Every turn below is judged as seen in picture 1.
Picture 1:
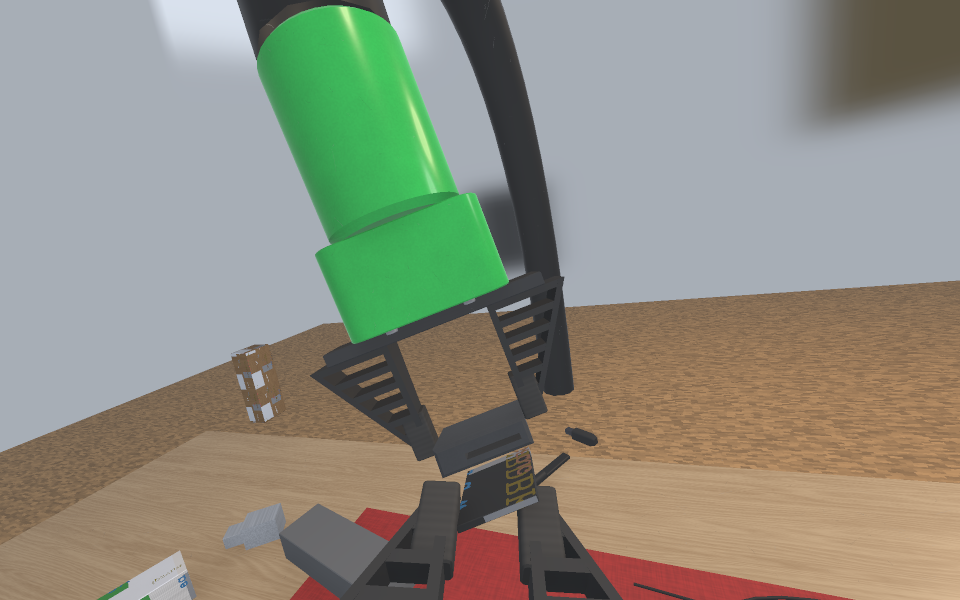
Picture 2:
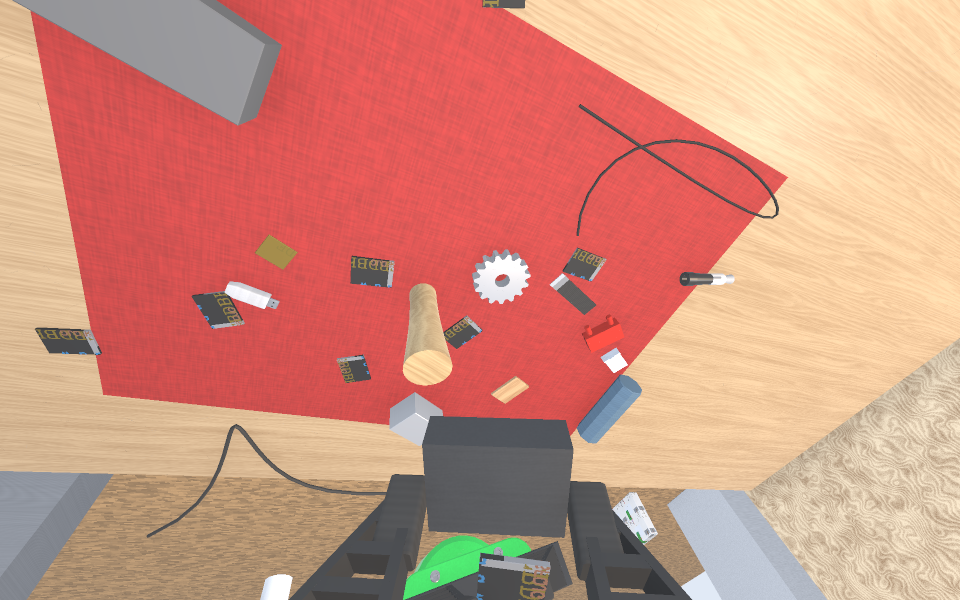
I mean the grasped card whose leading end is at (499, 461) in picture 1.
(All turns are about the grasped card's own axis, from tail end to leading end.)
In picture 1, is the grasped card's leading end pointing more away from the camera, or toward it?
away
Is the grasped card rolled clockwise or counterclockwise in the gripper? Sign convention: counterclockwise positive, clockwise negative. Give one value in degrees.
25
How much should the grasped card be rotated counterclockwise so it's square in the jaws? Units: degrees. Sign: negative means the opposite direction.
-25
